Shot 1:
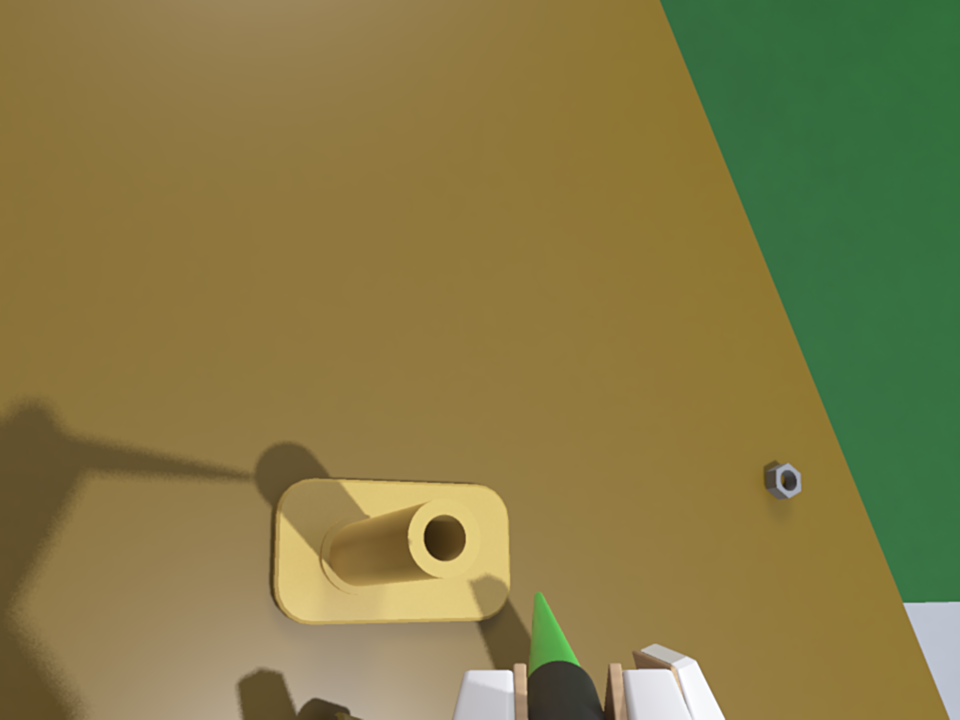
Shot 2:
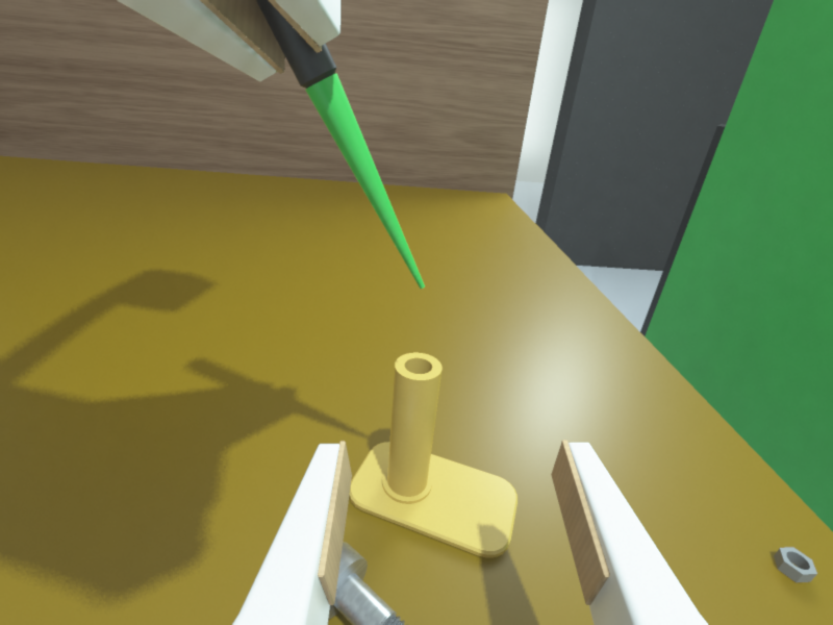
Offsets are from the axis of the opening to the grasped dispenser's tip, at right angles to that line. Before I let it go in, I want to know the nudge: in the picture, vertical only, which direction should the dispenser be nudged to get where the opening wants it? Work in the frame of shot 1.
Up
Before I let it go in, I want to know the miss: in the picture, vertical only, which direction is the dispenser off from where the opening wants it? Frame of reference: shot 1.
Down
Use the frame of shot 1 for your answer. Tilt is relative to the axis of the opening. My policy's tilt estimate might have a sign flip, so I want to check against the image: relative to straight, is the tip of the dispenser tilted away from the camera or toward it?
The tip is tilted away from the camera.
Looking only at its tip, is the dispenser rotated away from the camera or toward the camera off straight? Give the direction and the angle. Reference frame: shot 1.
Away from the camera, 27°
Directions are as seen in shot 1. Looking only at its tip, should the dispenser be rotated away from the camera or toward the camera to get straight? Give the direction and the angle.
Toward the camera, 27°
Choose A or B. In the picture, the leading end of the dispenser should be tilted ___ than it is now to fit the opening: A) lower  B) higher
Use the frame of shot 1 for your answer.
A
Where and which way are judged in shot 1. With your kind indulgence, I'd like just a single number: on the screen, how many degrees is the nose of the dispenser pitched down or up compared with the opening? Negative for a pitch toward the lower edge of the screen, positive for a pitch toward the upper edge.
+10°
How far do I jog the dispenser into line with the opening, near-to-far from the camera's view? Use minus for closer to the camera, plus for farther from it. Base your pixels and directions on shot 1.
-1 mm
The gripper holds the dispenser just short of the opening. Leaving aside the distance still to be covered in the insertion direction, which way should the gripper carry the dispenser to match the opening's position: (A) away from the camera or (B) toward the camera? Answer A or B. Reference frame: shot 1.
B
